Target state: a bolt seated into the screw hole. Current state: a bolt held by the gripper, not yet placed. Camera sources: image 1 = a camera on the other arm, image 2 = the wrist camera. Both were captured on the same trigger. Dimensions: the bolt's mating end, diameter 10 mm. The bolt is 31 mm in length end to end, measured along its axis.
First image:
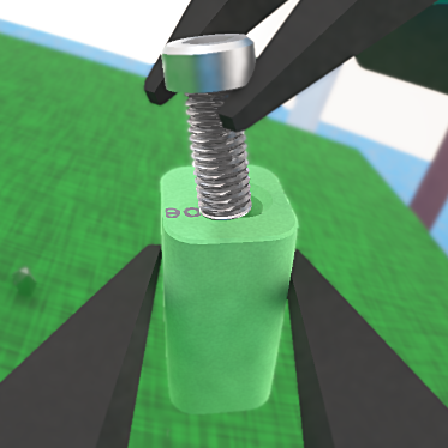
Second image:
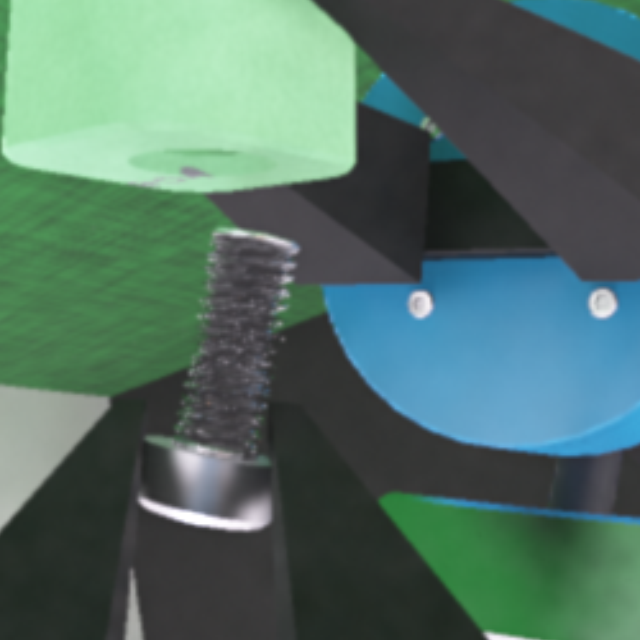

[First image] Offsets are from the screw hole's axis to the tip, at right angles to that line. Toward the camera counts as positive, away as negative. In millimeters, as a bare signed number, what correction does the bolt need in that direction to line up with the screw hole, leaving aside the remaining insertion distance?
-14
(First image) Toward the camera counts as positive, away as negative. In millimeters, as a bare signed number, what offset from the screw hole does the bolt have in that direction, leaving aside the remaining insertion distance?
14
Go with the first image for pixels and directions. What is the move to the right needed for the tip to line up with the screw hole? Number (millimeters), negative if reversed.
2
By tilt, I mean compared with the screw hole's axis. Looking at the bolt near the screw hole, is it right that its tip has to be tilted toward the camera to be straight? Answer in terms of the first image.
No
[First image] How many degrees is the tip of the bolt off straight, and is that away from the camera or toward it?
5°, toward the camera
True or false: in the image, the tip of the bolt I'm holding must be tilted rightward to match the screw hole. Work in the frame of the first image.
False
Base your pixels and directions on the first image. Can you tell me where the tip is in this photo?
[225, 209]
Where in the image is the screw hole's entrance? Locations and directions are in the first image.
[237, 198]
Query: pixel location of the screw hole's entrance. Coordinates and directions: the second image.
[202, 163]
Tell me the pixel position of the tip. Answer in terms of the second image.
[256, 237]
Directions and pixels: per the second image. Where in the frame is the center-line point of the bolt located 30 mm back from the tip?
[203, 505]
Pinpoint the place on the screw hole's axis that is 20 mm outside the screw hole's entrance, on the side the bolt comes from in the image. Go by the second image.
[197, 366]
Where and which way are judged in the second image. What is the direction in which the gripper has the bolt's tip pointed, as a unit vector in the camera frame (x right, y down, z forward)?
[0.19, -0.97, 0.12]
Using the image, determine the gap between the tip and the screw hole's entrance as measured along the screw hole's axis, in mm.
6 mm
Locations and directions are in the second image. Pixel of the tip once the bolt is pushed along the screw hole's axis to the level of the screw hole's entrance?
[257, 184]
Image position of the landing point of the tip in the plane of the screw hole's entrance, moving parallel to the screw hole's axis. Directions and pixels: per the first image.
[224, 235]
